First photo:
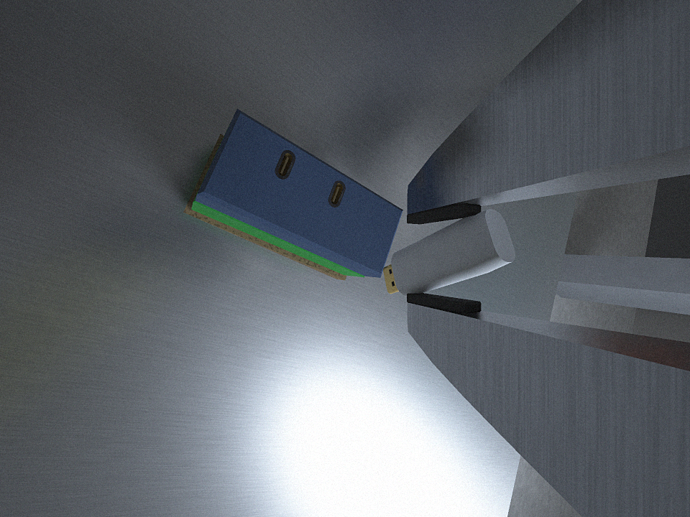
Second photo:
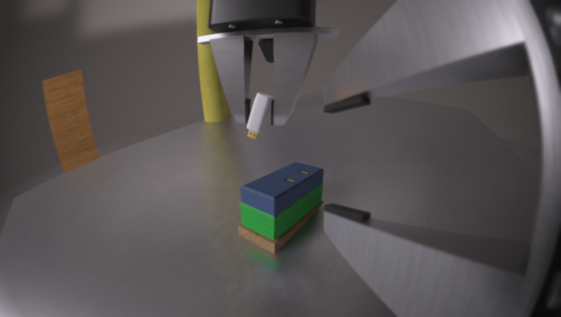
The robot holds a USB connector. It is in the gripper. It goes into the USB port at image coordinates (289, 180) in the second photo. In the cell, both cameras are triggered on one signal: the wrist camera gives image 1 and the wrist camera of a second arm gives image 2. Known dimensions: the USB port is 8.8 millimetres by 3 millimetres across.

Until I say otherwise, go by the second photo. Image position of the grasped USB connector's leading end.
(252, 137)

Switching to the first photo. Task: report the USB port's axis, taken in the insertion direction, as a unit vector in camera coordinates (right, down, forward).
[-0.48, -0.01, 0.88]

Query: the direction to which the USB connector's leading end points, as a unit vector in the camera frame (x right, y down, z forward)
[-0.53, 0.31, 0.79]

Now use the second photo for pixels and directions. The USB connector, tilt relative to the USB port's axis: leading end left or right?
Left

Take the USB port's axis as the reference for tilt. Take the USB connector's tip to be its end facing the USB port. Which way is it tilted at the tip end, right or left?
left

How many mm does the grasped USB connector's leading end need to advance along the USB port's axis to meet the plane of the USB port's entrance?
33 mm

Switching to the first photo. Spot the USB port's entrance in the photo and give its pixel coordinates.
(336, 193)

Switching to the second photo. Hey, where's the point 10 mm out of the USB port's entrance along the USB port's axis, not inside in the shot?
(290, 168)

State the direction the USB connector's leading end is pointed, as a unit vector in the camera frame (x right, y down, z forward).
[-0.31, 0.84, 0.44]

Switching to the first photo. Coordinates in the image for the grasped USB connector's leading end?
(387, 280)

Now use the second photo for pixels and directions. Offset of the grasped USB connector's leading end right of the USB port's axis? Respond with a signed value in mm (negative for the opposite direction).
-31

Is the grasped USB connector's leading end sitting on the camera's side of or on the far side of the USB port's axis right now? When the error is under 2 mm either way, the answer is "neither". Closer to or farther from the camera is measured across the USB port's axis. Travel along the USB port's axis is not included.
Far side

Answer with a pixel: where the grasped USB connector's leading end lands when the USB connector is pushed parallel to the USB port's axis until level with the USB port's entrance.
(252, 175)

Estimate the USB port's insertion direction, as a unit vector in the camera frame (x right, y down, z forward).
[-0.02, 0.95, 0.30]

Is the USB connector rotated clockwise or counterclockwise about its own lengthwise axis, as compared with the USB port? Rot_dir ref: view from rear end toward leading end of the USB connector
Counterclockwise

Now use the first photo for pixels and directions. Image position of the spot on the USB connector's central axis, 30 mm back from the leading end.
(474, 245)

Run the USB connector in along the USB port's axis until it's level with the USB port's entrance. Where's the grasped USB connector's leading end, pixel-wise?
(338, 274)

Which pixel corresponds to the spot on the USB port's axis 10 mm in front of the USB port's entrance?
(349, 188)

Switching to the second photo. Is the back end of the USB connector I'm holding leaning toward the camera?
Yes.

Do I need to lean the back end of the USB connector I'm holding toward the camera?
No.

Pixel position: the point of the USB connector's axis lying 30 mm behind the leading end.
(262, 102)

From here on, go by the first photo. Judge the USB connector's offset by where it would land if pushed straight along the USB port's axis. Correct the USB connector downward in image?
No

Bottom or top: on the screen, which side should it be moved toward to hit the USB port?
top

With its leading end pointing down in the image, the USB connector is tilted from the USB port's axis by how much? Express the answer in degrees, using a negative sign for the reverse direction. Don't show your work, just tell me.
+18

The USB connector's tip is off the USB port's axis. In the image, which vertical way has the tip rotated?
Down
